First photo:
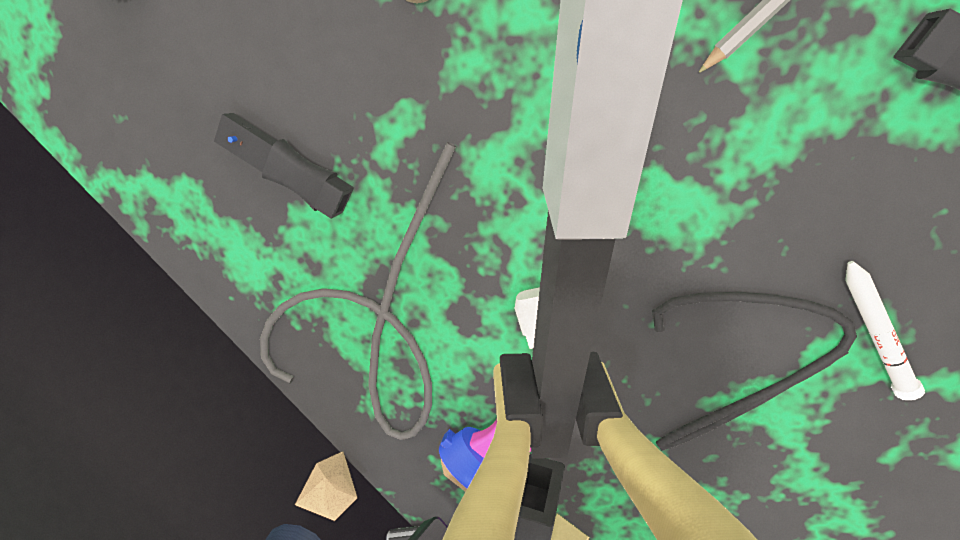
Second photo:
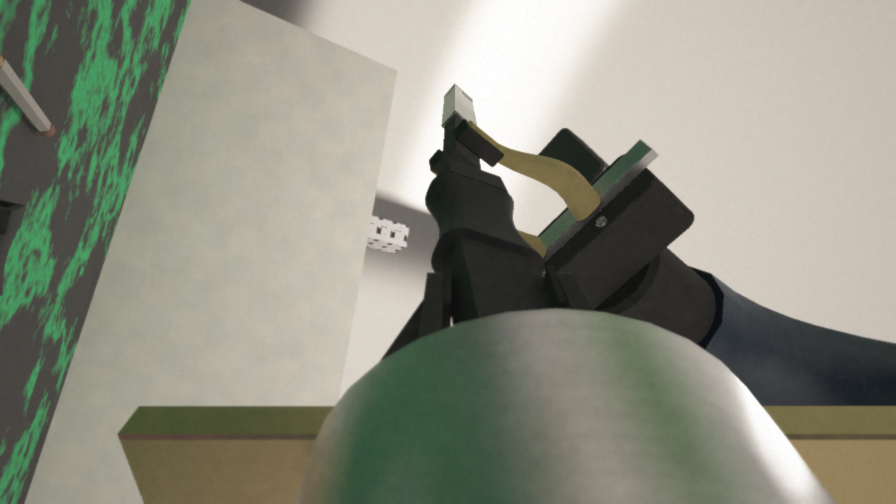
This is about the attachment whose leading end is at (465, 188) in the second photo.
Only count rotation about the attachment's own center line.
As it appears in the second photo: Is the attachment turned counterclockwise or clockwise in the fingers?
clockwise

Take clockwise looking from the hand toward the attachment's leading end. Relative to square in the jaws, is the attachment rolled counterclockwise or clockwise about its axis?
clockwise

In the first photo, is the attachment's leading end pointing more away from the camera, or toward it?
toward

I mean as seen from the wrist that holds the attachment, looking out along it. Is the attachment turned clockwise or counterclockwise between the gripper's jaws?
clockwise

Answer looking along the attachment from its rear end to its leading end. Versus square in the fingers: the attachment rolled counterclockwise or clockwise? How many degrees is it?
clockwise, 21.2°
